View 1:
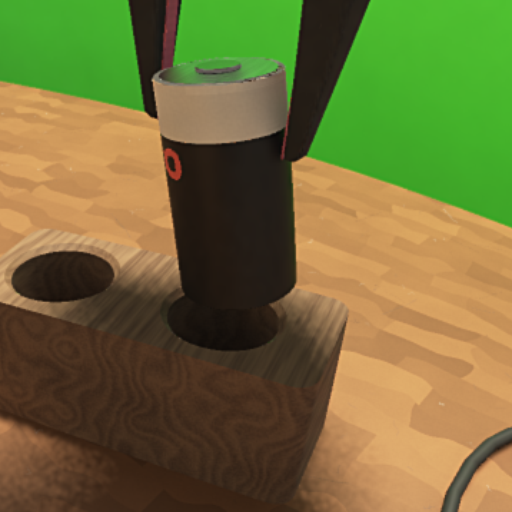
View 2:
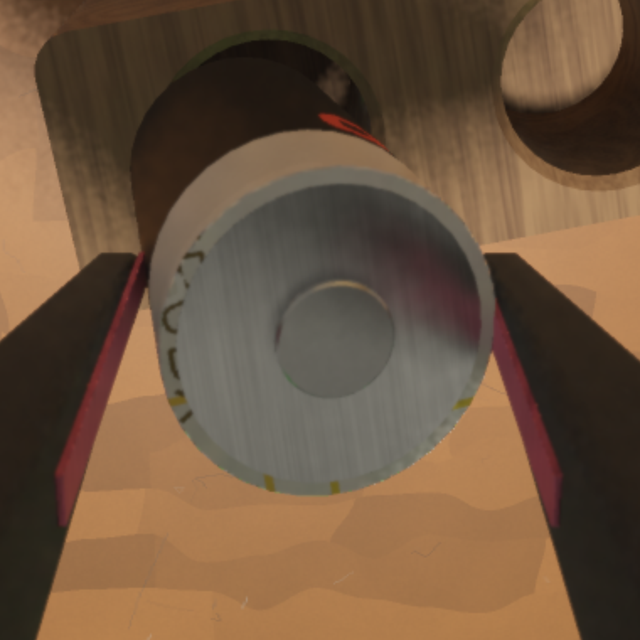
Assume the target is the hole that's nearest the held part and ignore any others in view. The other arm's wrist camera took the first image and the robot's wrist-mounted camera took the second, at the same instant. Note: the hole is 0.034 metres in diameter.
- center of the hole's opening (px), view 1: (223, 312)
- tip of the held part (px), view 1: (239, 280)
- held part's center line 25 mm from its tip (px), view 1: (231, 199)
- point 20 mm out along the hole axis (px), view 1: (228, 254)
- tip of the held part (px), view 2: (241, 164)
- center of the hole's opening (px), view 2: (269, 144)
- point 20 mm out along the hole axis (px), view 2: (271, 184)
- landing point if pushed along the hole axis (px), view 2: (241, 139)
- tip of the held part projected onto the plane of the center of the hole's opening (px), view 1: (235, 319)
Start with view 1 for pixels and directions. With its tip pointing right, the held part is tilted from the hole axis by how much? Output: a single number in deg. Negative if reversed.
9
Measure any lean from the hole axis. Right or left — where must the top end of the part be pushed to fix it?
It must be pushed to the right.
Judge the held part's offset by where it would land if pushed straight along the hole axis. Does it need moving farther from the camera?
Yes.
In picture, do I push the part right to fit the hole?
No
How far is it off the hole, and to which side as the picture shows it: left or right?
3.6 mm to the right
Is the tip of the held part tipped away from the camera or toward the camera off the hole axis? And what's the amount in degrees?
toward, 2°
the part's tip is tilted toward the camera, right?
yes
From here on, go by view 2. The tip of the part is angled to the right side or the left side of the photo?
It is angled to the left side.
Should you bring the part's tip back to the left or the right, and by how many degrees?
The right, 9°
